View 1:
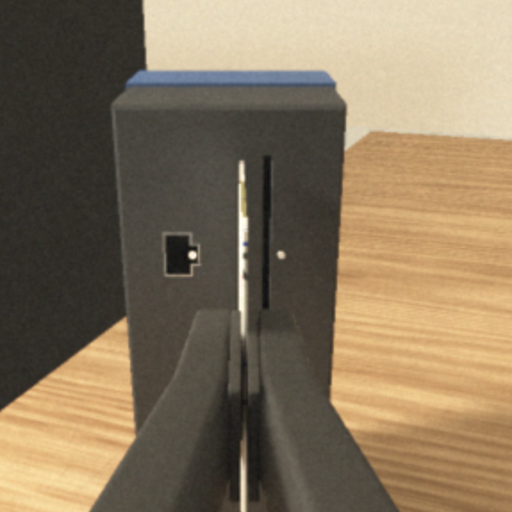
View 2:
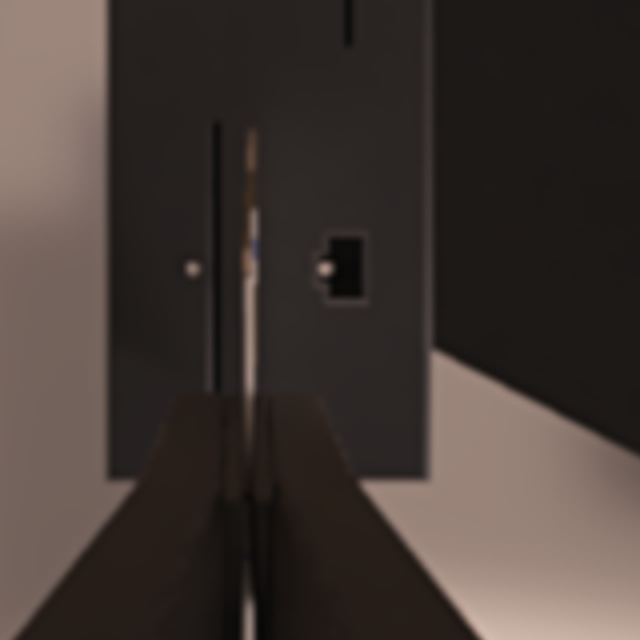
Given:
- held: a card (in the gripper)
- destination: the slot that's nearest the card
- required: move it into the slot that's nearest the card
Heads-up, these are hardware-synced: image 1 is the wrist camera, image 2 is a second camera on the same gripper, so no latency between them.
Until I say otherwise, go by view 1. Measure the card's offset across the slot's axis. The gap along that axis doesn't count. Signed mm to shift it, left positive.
-7.0 mm
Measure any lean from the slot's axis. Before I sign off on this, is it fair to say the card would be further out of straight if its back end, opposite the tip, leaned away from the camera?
No
